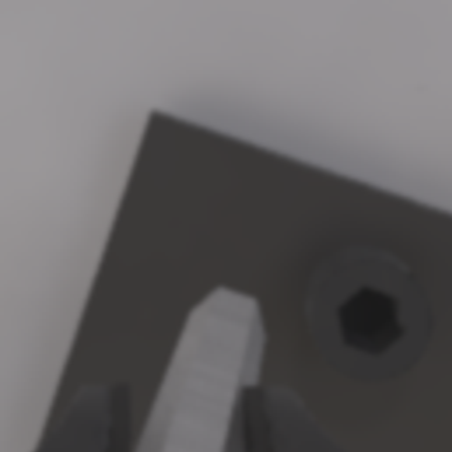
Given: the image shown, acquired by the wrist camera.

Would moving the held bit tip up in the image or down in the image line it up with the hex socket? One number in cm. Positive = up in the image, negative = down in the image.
-0.5

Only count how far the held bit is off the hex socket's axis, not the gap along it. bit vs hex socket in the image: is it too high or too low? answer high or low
high

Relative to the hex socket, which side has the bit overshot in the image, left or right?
Left

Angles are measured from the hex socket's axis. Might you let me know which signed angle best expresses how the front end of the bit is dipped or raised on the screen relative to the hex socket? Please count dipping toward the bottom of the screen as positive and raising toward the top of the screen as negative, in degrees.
-2°

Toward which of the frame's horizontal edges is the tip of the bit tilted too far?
Toward the top edge
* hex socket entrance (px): (371,321)
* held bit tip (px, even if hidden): (228,323)
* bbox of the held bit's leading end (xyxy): [197, 292, 258, 354]
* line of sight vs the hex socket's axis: 14 degrees

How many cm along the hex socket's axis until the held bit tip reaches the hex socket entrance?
Hard to tell when looking along the axis: roughly 1.7 to 3.6 cm. A look from the side would help.
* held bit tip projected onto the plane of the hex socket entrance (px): (226,276)
